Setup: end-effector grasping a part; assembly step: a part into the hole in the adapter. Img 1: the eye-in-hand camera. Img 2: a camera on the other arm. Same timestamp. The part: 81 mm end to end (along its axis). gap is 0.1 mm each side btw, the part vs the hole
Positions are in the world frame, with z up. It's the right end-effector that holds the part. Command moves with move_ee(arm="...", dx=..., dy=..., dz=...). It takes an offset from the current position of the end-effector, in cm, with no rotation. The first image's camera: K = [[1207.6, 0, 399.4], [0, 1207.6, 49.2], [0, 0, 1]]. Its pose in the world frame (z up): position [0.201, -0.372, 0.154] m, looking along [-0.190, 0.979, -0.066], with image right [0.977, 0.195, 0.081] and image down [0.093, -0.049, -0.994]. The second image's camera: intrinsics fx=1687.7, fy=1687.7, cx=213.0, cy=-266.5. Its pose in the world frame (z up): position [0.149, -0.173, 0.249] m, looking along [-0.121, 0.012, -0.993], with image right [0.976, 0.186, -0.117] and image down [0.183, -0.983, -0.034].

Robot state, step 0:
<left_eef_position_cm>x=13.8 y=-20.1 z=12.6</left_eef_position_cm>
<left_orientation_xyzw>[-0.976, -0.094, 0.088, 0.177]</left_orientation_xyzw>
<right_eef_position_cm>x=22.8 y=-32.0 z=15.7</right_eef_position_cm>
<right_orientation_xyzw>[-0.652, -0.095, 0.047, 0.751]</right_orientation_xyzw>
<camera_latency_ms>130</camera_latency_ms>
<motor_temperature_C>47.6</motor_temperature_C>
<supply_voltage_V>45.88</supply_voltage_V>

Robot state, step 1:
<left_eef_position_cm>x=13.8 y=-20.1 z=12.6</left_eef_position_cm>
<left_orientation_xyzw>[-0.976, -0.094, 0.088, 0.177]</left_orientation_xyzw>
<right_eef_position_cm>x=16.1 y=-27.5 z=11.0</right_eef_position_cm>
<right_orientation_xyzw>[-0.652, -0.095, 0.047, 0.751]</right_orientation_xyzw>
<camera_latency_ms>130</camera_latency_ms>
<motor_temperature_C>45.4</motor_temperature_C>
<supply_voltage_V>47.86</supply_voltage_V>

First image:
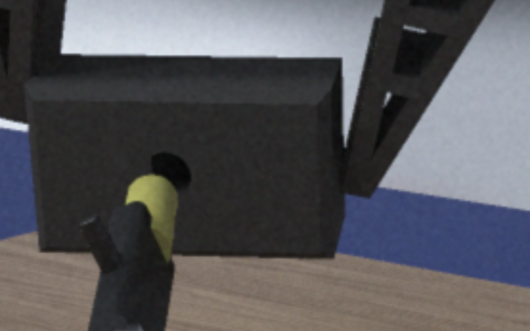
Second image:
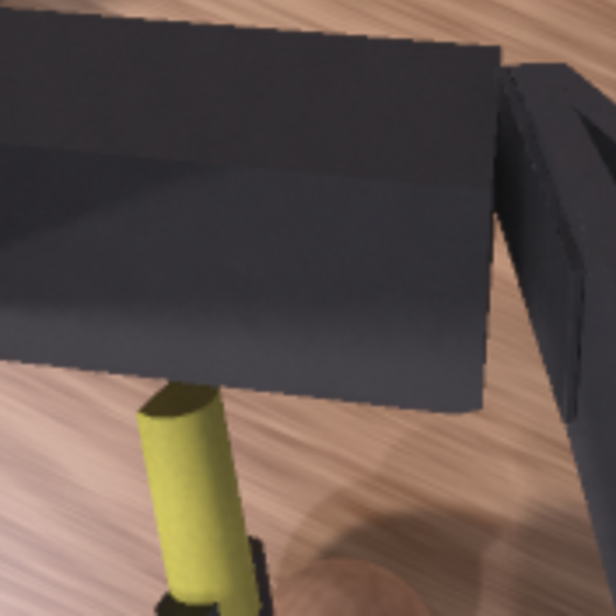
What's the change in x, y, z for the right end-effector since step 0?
x=-6.7 y=4.5 z=-4.7
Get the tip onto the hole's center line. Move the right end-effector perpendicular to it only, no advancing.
move_ee(arm="right", dx=0.0, dy=0.0, dz=0.0)
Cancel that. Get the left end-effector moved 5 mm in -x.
move_ee(arm="left", dx=-0.5, dy=0.0, dz=0.0)
